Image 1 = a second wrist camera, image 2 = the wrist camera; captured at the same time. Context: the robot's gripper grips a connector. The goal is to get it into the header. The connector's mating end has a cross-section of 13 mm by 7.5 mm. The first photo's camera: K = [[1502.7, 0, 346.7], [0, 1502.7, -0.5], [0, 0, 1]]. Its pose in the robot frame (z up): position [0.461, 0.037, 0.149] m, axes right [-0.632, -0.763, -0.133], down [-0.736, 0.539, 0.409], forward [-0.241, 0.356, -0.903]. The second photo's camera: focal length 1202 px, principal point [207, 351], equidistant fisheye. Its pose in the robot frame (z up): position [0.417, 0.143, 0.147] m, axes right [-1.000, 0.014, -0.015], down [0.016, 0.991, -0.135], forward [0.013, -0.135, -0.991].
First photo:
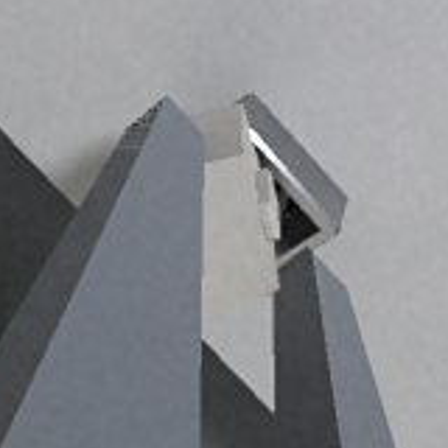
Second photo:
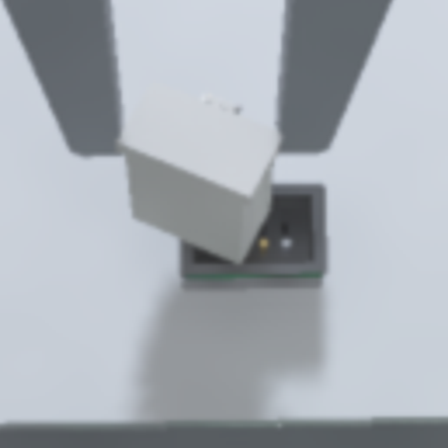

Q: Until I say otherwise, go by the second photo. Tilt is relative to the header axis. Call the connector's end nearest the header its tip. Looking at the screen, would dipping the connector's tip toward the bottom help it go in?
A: No
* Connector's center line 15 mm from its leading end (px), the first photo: [220, 230]
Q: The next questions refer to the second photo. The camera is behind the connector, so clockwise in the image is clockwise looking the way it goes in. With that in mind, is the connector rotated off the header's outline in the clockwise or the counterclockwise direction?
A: It's rotated off in the clockwise direction.
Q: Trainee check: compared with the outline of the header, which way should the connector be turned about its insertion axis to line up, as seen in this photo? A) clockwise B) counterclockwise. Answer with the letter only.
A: B
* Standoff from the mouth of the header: 1.8 mm
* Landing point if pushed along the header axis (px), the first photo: [226, 159]
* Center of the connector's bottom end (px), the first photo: [222, 167]
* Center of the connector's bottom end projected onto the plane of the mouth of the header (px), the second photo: [201, 218]
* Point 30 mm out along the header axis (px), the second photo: [260, 147]
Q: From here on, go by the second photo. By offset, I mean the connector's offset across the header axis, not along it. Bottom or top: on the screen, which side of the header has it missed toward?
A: top
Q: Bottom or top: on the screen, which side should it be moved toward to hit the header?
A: bottom
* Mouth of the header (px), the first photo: [252, 203]
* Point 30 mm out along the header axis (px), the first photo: [187, 387]
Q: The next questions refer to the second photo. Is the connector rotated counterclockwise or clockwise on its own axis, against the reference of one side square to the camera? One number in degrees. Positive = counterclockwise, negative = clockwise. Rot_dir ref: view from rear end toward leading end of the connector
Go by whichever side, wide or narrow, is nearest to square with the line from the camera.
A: -26
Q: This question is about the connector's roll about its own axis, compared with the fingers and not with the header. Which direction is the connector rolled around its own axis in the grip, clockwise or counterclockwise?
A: Clockwise
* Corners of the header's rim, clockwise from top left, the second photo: [192, 195], [312, 194], [314, 262], [193, 264]
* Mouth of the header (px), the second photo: [253, 229]
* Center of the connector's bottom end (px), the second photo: [200, 215]
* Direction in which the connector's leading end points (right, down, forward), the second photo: [0.00, 0.37, 0.93]
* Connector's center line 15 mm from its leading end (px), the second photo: [200, 142]
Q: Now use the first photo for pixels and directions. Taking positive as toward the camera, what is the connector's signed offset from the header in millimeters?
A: +4.0 mm
